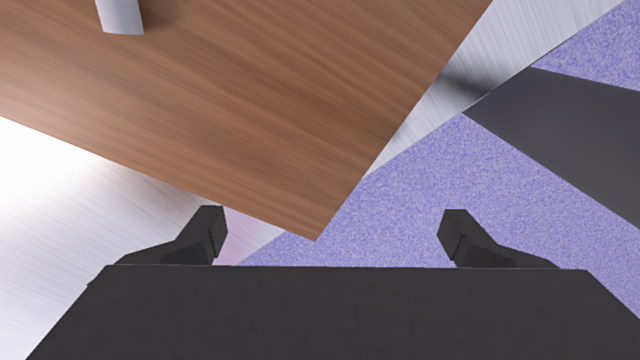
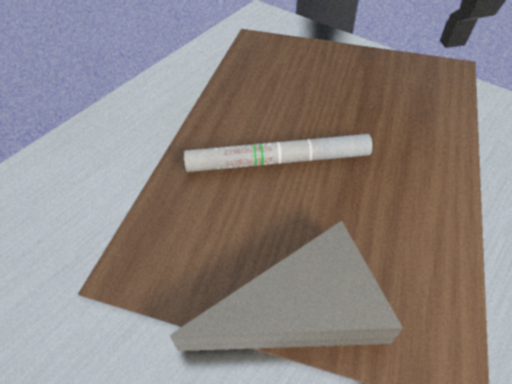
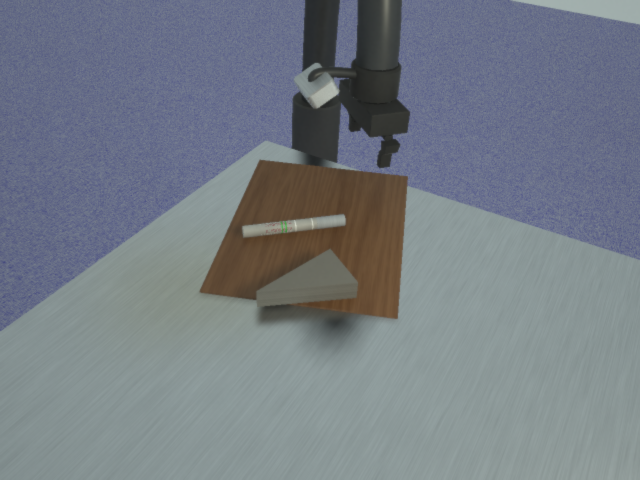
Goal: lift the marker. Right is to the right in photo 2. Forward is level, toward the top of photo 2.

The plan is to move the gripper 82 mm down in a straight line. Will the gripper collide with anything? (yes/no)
yes
